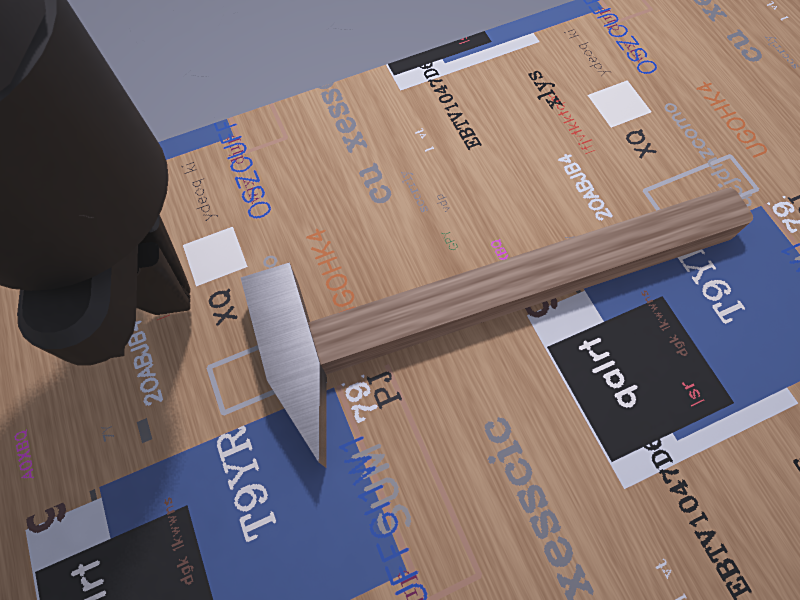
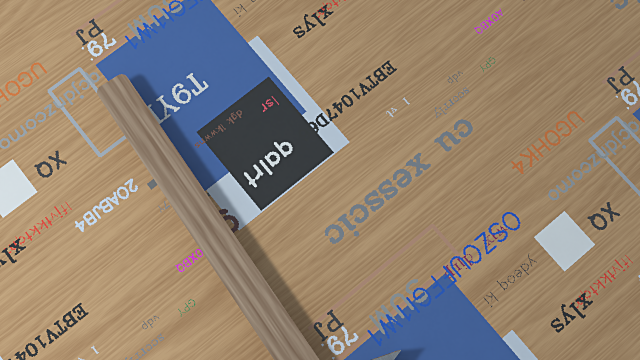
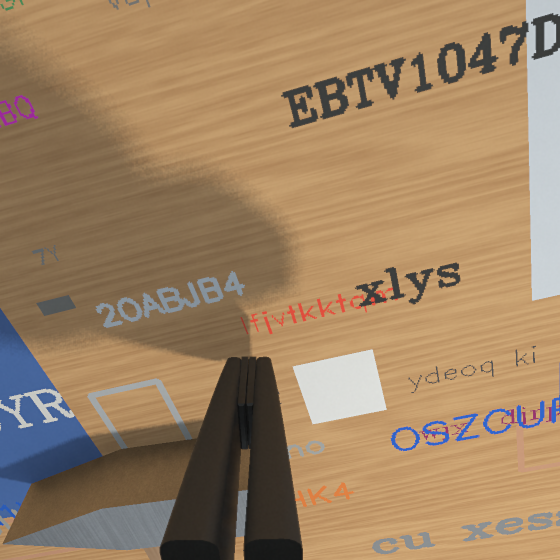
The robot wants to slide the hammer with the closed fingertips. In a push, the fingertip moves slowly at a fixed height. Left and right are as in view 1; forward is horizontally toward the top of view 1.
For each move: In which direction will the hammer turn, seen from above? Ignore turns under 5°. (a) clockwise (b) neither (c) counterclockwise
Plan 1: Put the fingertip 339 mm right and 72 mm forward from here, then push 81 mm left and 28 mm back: b
